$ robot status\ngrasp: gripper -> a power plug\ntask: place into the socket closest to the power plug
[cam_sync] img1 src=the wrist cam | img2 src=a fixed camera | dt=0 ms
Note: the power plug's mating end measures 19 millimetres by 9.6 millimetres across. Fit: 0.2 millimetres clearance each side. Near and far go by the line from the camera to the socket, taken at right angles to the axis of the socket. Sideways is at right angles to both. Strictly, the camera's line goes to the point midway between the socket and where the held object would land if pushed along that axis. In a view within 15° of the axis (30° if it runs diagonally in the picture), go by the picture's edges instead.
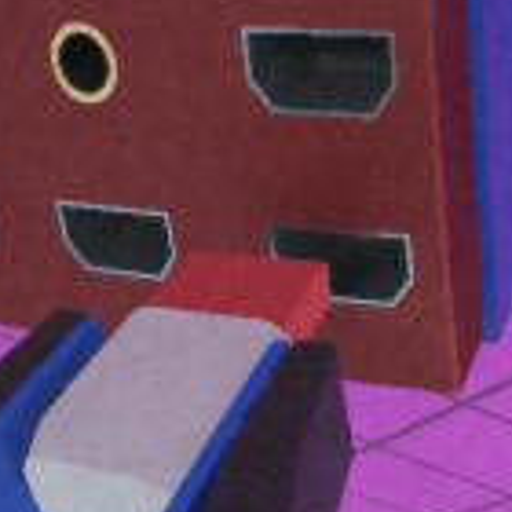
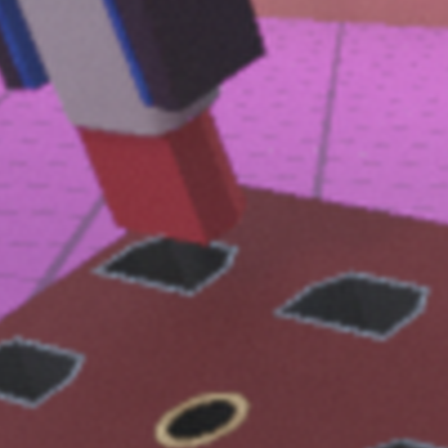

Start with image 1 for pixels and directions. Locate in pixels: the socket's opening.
(340, 265)
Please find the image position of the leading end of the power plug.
(264, 287)
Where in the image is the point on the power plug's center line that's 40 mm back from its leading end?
(123, 487)
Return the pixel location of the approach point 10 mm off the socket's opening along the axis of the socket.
(314, 304)
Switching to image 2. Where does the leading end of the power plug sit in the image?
(188, 218)
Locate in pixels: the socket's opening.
(172, 262)
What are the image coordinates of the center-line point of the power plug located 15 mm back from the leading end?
(148, 115)
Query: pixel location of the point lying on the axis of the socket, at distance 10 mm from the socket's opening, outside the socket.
(147, 196)
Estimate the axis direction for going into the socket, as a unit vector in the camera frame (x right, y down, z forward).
[0.27, 0.83, 0.48]
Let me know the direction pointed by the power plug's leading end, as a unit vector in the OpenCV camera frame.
[0.29, 0.84, 0.46]
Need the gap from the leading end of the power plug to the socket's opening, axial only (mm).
8.0 mm
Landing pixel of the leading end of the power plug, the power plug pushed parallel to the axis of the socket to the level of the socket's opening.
(208, 272)
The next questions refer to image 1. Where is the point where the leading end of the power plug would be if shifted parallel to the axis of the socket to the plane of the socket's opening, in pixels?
(287, 258)
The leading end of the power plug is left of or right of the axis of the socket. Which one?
Left
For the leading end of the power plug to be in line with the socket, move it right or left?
Right
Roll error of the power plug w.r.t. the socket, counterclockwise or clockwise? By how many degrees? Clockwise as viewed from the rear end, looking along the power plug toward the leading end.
0.0 degrees
